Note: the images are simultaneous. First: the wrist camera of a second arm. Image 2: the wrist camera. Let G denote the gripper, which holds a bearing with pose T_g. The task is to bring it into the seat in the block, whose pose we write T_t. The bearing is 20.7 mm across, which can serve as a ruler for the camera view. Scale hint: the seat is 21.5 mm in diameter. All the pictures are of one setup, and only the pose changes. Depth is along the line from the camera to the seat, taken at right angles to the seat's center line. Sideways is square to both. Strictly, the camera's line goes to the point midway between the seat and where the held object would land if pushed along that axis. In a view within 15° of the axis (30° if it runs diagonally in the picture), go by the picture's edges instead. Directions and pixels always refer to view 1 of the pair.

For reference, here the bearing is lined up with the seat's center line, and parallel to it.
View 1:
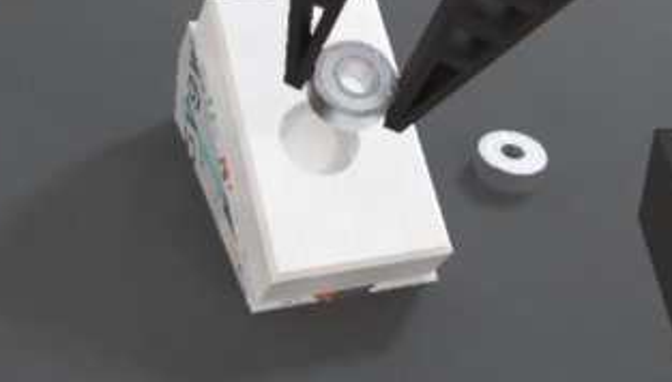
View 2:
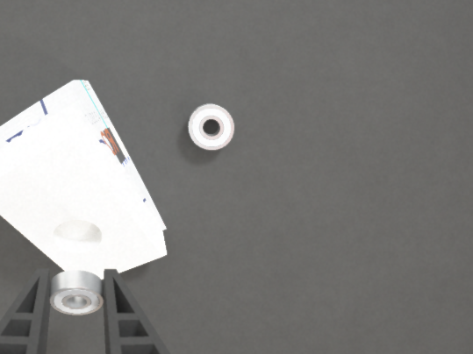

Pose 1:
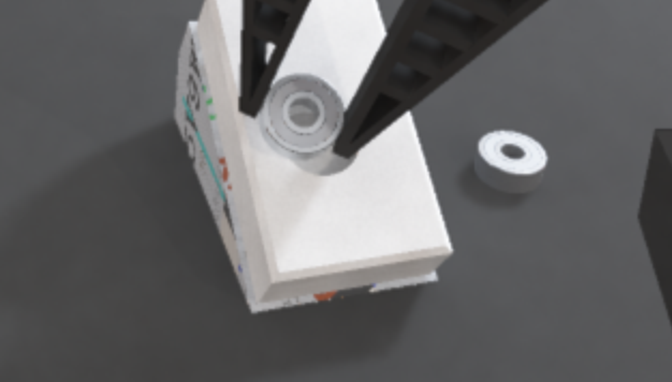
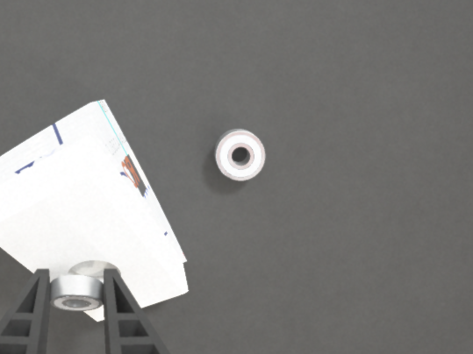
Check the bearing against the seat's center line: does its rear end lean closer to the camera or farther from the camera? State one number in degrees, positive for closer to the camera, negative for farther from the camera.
13

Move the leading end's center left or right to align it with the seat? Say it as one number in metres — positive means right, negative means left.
0.0067

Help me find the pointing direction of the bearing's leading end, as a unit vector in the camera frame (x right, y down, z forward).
[-0.17, 0.33, 0.93]

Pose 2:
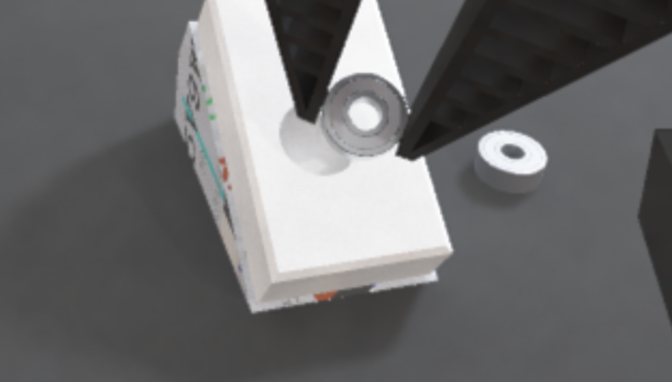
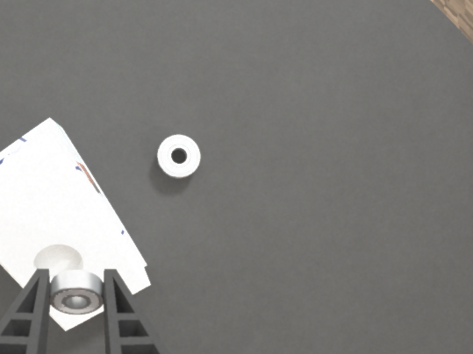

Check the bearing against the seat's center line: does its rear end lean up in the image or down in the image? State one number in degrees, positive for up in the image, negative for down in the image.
-17

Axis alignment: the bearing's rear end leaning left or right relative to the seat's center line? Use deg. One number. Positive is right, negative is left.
-11

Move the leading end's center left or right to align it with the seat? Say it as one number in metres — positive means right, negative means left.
-0.0066

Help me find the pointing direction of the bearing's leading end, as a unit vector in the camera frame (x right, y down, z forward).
[-0.07, 0.26, 0.96]
